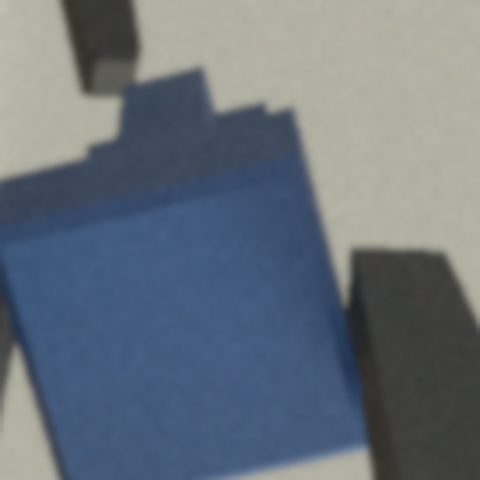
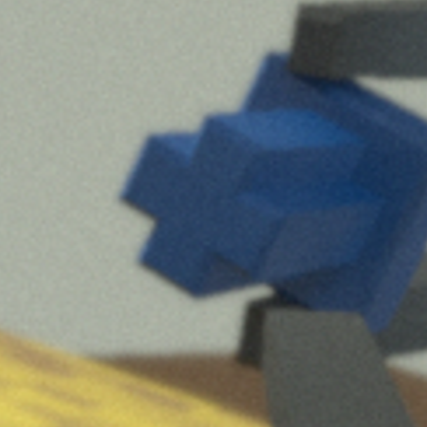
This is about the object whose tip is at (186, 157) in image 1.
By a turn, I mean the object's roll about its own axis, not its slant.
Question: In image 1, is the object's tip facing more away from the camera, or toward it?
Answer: Away
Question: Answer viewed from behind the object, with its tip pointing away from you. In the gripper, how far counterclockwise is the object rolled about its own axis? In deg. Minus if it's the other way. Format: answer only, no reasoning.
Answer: 16.7
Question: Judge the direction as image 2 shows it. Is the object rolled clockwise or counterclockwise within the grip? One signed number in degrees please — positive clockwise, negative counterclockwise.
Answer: 16.7
